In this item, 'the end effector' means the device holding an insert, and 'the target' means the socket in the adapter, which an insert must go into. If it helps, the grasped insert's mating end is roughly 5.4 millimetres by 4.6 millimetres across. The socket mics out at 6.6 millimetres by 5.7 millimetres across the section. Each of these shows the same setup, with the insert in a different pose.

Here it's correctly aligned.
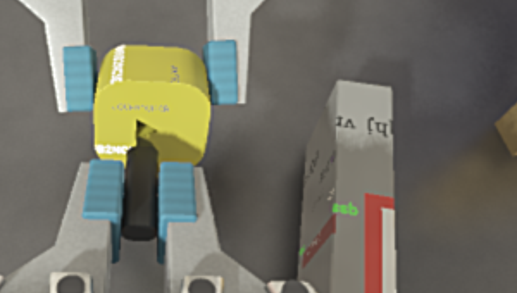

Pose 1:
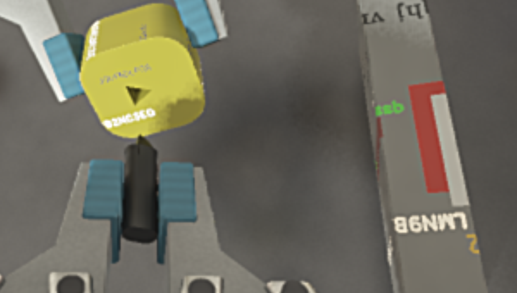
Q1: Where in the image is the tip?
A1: [141, 139]
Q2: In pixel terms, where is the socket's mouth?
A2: [137, 94]
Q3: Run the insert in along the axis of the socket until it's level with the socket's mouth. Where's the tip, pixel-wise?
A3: [141, 106]
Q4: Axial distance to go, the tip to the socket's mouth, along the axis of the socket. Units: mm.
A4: 12.3 mm
